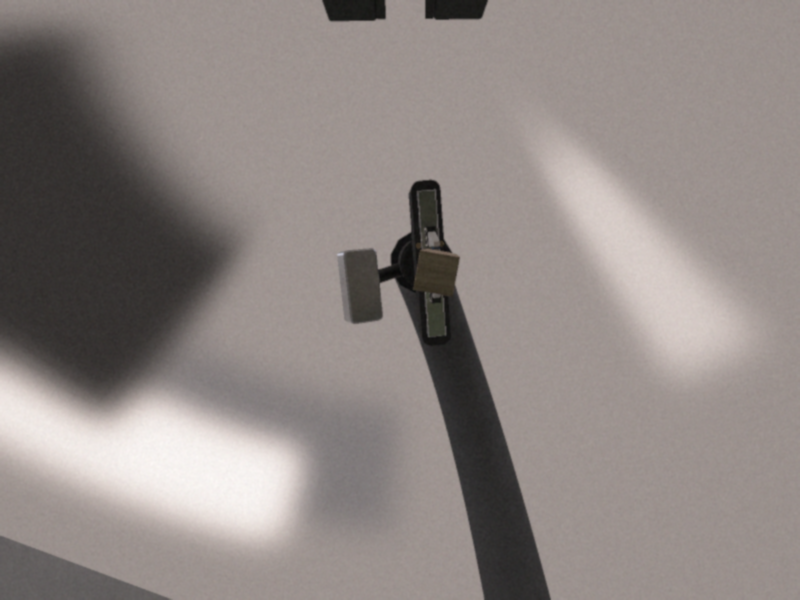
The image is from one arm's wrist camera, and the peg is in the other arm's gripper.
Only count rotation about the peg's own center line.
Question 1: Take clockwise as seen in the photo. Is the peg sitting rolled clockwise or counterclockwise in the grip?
Clockwise

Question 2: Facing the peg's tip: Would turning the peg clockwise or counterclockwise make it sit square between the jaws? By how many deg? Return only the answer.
Counterclockwise, 14 deg

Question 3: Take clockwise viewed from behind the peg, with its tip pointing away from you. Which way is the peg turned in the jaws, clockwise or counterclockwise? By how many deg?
Counterclockwise, 14 deg
